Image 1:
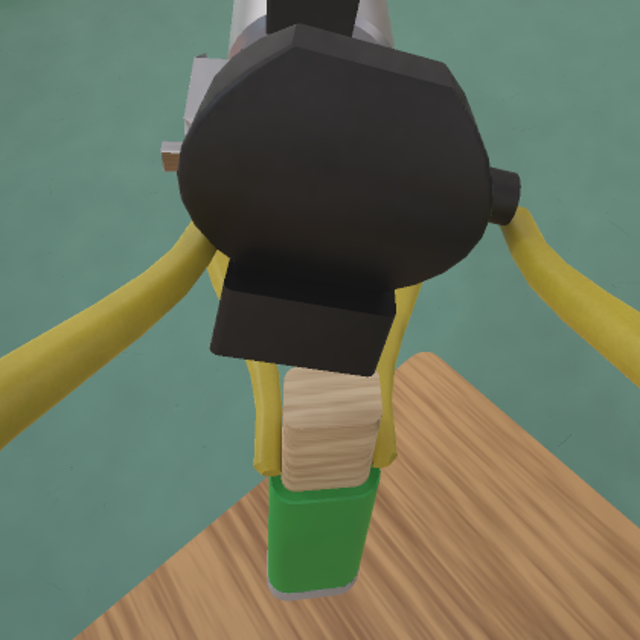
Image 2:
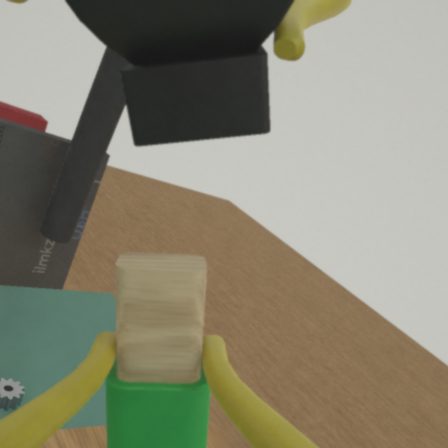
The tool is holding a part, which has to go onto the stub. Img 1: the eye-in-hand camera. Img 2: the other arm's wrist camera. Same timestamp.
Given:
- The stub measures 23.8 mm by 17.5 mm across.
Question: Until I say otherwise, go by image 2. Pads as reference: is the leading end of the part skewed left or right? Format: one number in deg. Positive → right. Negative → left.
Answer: 16
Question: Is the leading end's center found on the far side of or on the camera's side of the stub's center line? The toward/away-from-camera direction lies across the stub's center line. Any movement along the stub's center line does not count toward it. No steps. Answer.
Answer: far side
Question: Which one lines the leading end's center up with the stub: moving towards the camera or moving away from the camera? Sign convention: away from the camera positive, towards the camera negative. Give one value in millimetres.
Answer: -3.3
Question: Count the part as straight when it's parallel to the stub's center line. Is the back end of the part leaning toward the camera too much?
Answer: Yes
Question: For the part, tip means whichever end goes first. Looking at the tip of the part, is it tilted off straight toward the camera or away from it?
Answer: Away
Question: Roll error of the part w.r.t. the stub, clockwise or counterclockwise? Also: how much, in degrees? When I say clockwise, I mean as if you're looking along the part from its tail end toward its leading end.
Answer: 5° clockwise
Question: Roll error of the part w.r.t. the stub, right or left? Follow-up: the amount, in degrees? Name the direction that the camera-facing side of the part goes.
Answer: 5° left
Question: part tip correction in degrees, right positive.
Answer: -10
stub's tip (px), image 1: x=333, y=394
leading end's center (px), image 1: x=298, y=322
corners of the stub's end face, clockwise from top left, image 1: x=284, y=366, x=377, y=362, x=384, y=424, x=283, y=430
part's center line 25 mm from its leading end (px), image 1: x=325, y=225
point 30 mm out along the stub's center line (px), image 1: x=342, y=321
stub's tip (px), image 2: x=162, y=261
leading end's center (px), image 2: x=203, y=128
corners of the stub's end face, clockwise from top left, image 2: x=121, y=251, x=204, y=255, x=207, y=272, x=113, y=267
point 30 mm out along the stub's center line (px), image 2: x=165, y=143
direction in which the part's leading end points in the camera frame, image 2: [0.10, 0.84, 0.54]
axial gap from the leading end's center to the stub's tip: 34.2 mm
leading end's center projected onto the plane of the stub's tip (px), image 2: x=197, y=259
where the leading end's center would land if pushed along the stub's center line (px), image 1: x=293, y=408
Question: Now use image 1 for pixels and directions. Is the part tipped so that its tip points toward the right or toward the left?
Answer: Its tip points toward the left.
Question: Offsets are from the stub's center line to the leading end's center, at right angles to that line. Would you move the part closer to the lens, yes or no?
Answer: No
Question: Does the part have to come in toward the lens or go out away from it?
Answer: out
